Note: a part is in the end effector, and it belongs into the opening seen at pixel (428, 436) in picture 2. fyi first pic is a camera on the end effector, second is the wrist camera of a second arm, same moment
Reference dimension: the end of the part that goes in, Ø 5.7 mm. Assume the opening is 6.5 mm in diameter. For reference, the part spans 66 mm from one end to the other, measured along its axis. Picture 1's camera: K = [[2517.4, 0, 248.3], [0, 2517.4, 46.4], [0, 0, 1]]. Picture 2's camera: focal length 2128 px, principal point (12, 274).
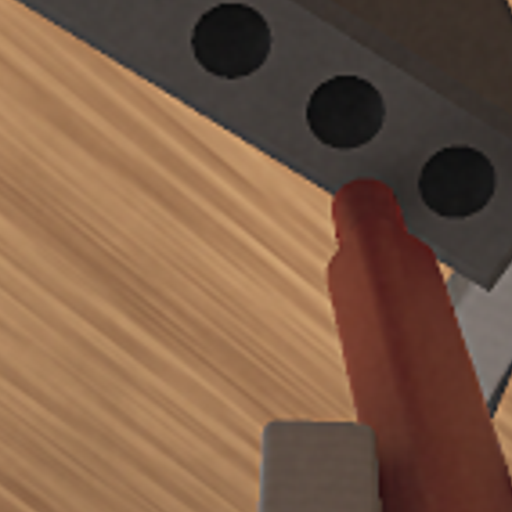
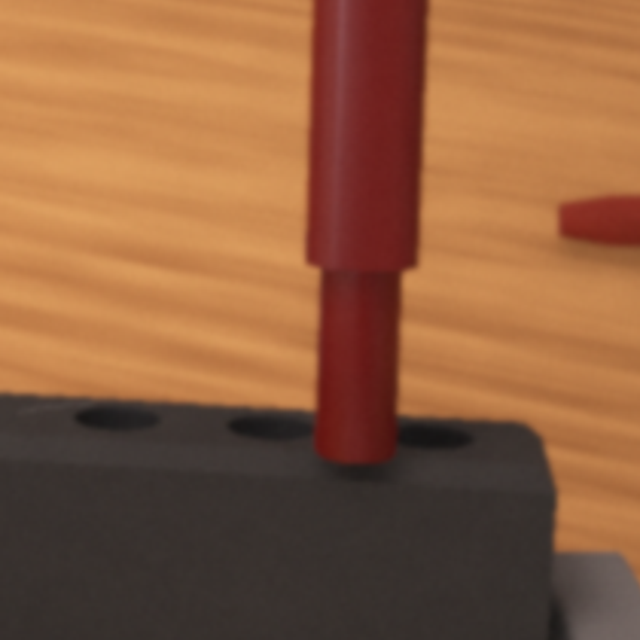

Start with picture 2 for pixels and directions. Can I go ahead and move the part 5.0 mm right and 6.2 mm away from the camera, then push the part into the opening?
Yes. It's already straight, so go ahead.
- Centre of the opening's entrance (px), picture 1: (457, 182)
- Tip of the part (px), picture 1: (364, 209)
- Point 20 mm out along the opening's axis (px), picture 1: (491, 279)
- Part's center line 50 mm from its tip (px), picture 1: (440, 480)
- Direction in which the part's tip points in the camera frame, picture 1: [-0.05, -0.29, 0.96]
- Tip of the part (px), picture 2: (354, 453)
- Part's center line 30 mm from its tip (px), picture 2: (369, 22)
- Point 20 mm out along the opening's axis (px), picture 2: (443, 163)
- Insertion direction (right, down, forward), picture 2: [-0.01, 0.98, 0.21]
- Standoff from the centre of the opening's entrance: 0.2 mm
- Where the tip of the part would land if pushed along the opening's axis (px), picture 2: (354, 456)
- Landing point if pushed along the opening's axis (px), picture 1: (364, 207)
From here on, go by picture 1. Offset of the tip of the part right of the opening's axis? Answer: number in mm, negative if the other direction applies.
-8.0
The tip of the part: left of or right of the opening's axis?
Left
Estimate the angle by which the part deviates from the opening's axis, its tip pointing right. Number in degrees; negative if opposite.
-1
